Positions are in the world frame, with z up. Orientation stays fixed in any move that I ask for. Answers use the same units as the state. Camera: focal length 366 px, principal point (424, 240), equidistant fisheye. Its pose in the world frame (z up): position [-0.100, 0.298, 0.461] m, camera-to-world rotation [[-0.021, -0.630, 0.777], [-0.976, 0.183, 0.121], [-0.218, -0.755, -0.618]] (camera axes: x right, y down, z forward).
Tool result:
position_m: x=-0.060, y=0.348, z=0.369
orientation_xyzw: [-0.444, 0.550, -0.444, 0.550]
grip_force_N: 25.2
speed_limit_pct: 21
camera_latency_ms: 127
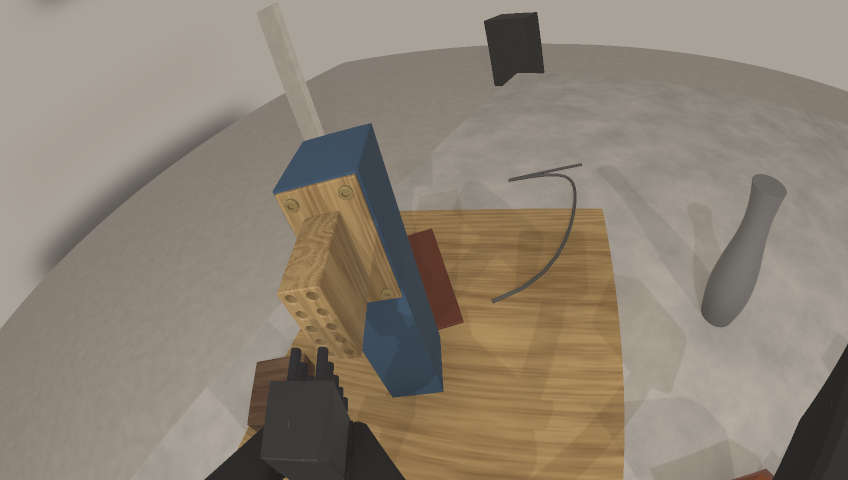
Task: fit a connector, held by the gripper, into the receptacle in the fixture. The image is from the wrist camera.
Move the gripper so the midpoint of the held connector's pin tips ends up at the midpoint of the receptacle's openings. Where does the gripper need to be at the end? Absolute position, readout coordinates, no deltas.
x=-0.042, y=0.350, z=0.371
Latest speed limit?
21%
